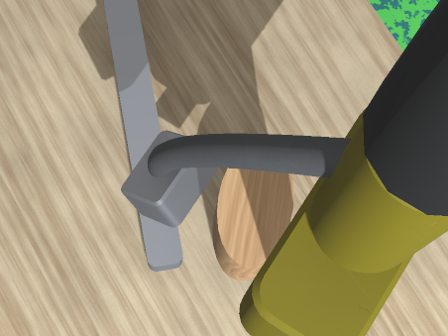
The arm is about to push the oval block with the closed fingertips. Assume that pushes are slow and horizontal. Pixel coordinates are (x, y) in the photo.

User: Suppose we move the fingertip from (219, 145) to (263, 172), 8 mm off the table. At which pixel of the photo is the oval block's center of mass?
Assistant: (251, 212)

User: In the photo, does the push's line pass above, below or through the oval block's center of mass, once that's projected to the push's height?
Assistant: Above it

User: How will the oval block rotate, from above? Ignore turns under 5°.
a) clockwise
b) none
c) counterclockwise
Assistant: a
